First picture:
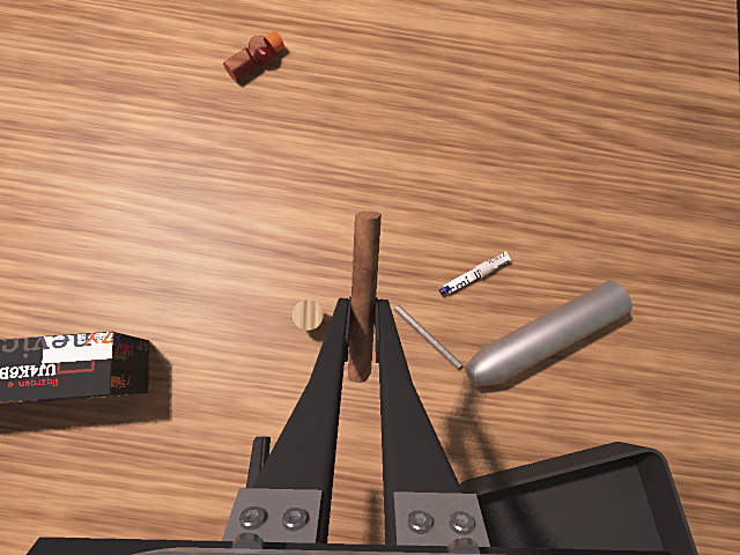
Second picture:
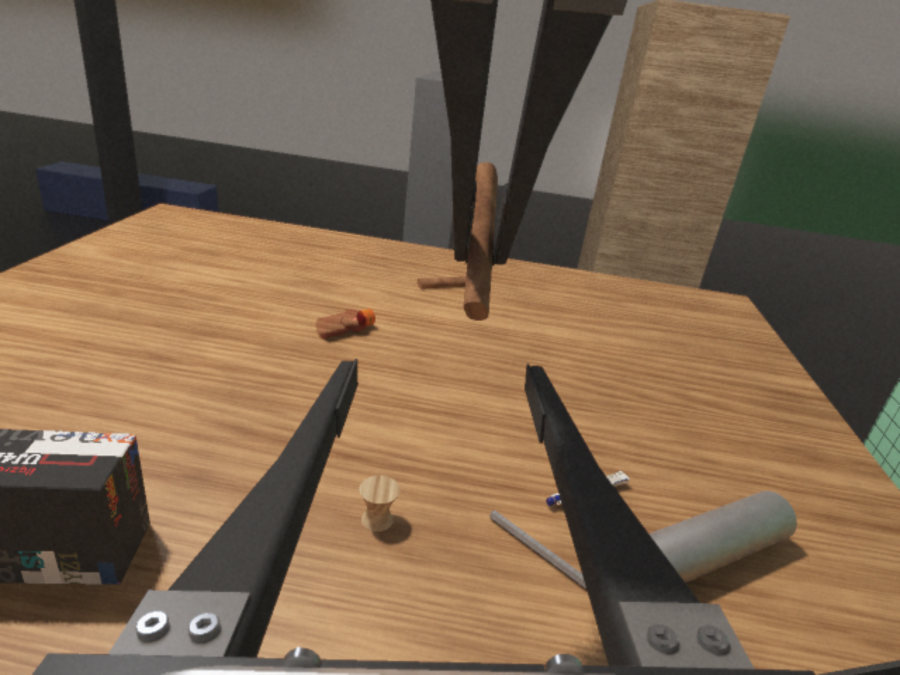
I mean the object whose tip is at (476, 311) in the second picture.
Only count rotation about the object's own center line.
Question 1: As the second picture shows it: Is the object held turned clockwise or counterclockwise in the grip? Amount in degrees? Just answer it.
counterclockwise, 16°
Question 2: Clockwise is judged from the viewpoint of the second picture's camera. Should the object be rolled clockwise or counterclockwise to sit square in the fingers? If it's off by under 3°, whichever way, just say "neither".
clockwise
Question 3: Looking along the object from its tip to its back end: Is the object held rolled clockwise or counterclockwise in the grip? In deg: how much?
counterclockwise, 16°
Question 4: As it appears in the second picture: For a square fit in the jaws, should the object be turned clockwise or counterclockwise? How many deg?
clockwise, 16°
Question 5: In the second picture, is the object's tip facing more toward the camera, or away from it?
toward
